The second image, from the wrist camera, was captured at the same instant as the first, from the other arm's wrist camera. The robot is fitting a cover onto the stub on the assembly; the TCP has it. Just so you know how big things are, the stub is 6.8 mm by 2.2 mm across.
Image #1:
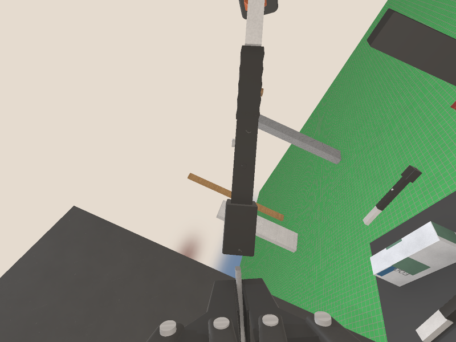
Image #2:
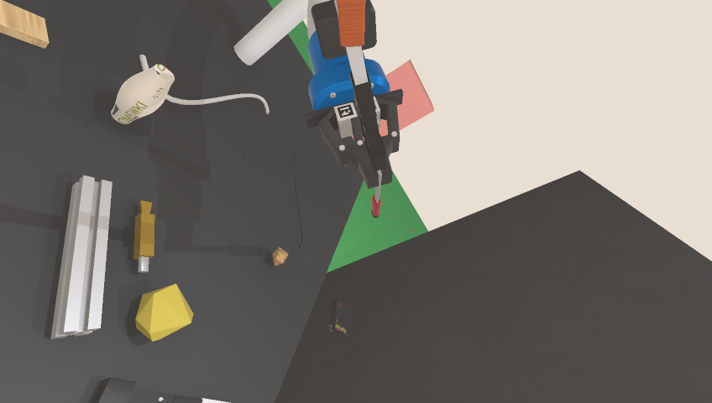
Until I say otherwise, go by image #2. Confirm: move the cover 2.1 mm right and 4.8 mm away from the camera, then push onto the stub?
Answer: Not yet. That move goes the wrong way. Tilt the cover's back end 9° right and 5° toward the camera, pivoting on its leading end. Twist it 3° counterclockwise, as seen from its back end. Shift the cover 2.1 mm right and 4.8 mm toward the camera. Then guide it straight on.
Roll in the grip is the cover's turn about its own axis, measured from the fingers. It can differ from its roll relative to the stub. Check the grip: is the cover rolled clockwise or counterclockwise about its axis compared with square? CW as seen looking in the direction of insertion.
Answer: counterclockwise
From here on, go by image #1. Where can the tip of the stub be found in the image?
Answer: [238, 268]
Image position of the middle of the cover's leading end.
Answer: [237, 248]
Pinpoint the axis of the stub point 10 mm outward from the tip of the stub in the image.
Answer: [236, 243]
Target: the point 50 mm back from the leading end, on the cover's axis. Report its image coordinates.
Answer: [246, 123]
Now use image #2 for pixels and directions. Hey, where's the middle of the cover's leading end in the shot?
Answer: [378, 160]
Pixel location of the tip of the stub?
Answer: [379, 171]
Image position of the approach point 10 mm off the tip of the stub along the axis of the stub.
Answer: [380, 166]
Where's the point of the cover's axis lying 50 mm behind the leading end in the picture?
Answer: [368, 114]
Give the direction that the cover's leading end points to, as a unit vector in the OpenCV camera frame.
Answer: [0.18, 0.40, 0.90]
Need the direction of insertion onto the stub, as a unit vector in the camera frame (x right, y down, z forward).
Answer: [0.03, 0.30, 0.95]
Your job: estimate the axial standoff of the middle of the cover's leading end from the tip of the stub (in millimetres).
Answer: 9.1 mm
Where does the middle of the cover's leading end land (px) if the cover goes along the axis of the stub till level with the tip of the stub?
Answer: [377, 165]
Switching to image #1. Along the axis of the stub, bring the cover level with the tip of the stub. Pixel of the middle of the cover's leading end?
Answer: [239, 271]
